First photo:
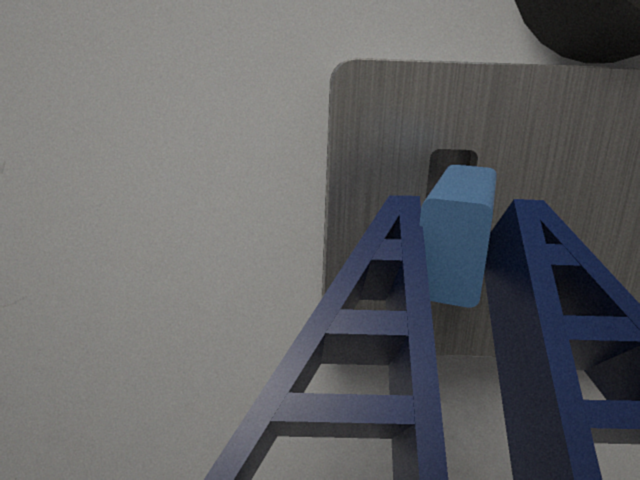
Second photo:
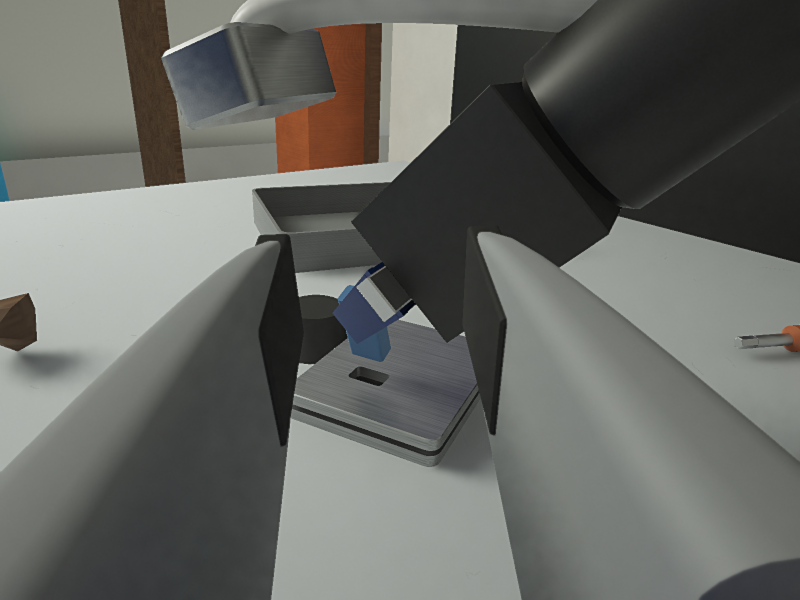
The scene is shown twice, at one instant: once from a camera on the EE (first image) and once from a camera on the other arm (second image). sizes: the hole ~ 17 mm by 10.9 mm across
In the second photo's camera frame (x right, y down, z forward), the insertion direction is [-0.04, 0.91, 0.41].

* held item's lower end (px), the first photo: [466, 204]
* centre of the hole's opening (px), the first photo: [450, 186]
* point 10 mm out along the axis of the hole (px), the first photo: [463, 196]
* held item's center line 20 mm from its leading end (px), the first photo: [458, 231]
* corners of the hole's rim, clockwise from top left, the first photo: [430, 148], [479, 150], [469, 222], [423, 220]
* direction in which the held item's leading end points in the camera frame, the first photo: [0.34, -0.29, 0.89]
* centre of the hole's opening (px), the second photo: [369, 375]
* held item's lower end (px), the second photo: [371, 350]
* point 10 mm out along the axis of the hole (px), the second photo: [369, 356]
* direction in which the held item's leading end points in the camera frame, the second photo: [0.12, 0.73, 0.67]
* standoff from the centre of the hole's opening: 13.6 mm
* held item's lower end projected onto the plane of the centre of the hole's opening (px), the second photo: [370, 376]
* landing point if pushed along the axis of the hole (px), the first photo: [449, 190]
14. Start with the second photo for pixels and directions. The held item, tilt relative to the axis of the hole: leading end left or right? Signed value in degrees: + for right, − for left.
9.5
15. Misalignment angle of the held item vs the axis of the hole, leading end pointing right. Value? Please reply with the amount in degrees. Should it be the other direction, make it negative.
9.5
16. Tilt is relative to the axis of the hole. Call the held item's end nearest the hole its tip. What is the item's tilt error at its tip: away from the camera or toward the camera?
The tip is off by 18.3° away from the camera.
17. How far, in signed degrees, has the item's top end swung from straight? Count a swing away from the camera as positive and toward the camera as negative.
-18.3°
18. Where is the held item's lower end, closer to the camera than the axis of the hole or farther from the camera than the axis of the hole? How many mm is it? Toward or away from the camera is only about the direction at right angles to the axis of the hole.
0.6 mm closer
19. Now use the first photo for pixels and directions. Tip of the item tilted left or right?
Right
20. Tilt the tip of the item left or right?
Left
